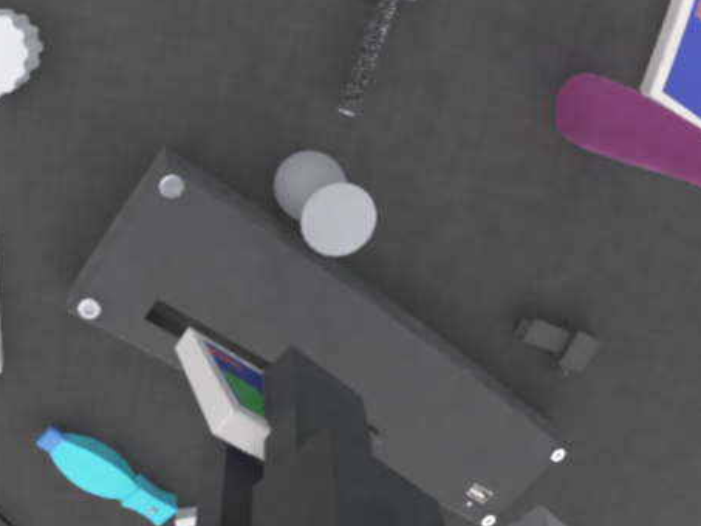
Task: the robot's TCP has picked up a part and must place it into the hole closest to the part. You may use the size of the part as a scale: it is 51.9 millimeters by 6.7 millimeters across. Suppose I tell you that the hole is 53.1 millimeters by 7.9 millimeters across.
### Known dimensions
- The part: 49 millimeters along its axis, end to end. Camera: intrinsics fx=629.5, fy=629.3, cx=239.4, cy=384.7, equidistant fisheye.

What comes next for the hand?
Tilt the part's back end 8° left and 7° farther from the camera, pivoting on its leading end. Move the part 7.6 mm left and 1.3 mm farther from the camera. Then guide it straight in.
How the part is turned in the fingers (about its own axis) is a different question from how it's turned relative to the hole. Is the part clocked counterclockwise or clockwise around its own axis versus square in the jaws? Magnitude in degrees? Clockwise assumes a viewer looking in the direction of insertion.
0°
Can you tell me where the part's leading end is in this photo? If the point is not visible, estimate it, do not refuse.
(256, 381)
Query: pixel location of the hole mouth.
(221, 348)
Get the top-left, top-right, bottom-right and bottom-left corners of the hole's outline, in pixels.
(157, 298), (293, 375), (278, 392), (143, 318)
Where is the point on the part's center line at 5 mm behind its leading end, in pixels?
(261, 388)
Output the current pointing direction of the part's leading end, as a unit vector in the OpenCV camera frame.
[-0.25, -0.42, 0.87]
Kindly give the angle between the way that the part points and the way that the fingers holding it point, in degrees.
20
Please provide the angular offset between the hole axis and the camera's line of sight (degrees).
32
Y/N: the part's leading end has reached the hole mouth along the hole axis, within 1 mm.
No
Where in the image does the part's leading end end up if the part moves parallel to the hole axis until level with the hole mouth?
(244, 338)
